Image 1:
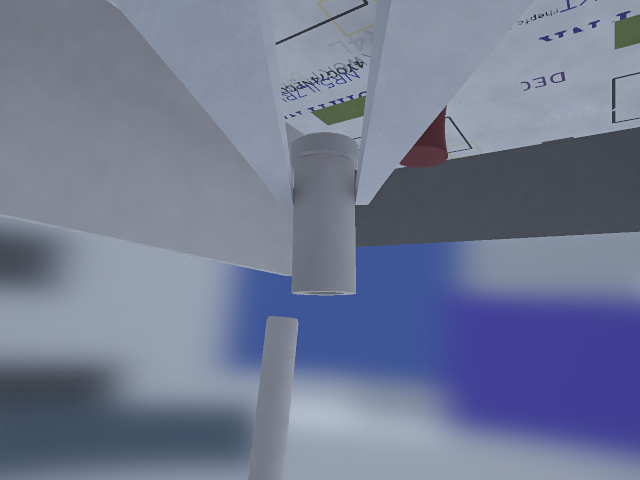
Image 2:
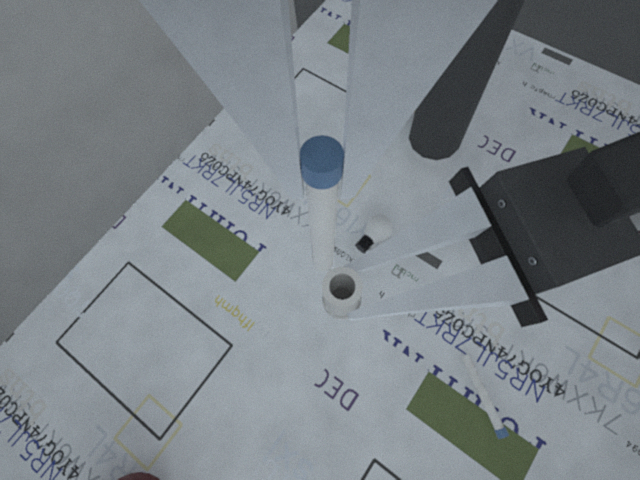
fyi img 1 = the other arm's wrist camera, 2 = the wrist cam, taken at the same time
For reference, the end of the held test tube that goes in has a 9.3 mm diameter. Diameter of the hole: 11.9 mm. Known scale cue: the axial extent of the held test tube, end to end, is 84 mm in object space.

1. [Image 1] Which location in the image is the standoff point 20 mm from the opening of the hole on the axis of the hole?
(323, 366)

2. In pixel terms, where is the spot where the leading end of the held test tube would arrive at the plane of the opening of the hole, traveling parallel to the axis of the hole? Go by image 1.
(283, 294)

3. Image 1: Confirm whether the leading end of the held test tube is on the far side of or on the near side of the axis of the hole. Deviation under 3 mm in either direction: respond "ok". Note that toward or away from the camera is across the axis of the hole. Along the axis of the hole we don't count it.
Far side

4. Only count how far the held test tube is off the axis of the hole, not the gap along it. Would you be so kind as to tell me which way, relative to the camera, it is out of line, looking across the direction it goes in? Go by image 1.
Away from the camera

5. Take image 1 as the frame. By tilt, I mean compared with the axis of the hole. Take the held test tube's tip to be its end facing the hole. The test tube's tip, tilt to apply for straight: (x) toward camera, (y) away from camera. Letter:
x

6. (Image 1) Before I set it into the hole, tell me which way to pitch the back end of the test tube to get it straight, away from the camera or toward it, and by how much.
Away from the camera by 3°

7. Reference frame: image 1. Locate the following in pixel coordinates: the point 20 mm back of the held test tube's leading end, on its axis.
(275, 390)

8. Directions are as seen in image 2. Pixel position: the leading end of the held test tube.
(323, 262)

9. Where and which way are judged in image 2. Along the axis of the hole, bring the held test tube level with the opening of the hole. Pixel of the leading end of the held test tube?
(323, 265)

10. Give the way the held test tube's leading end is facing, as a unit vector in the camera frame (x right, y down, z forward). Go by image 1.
[0.08, -0.96, 0.27]

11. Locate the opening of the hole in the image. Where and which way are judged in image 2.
(342, 286)

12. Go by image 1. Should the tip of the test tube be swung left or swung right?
It should be swung left.

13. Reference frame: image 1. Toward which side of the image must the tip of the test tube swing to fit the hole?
Left

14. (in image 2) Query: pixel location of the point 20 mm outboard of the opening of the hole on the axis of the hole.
(342, 277)

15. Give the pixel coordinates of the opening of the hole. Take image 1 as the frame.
(323, 293)

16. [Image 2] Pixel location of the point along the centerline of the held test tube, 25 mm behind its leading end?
(322, 241)

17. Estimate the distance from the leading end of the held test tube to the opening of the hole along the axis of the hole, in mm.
6.9

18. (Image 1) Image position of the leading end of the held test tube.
(283, 317)

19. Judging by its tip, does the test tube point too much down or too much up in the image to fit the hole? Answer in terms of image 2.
down

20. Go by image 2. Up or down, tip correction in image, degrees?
Up 5°

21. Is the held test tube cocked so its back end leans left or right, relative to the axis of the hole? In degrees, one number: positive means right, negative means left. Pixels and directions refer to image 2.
2

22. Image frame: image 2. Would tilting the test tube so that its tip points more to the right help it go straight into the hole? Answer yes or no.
yes
